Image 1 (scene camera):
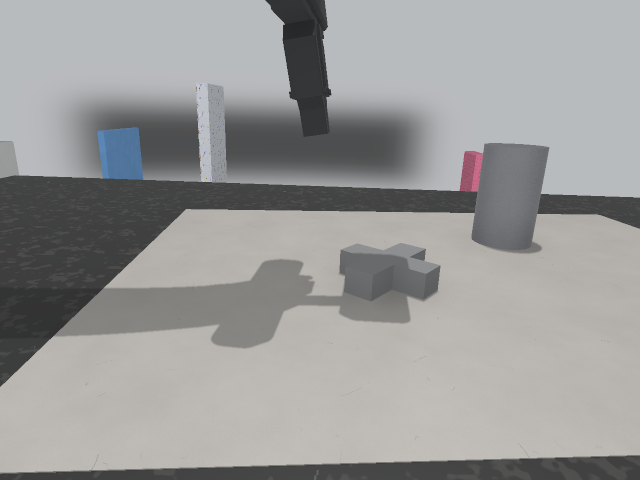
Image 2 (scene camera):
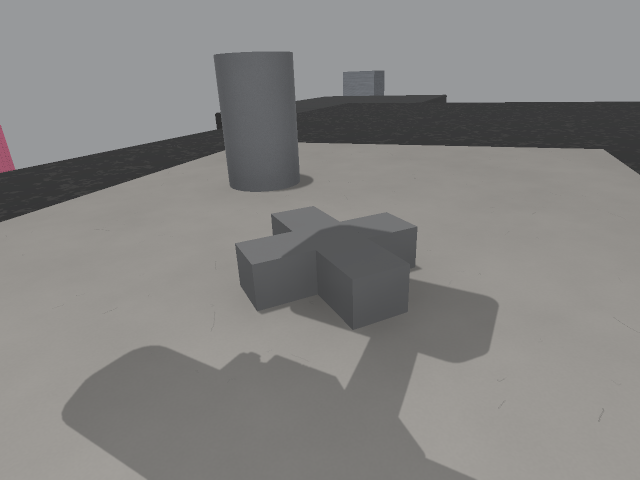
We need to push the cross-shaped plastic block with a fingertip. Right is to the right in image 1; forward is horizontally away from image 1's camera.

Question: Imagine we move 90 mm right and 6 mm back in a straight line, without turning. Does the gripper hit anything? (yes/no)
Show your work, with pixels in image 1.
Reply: Path of the gripper's tip: (317, 134) to (441, 138)
Height above the table: 113 mm to 113 mm
Nothing is in the way.
Answer: no
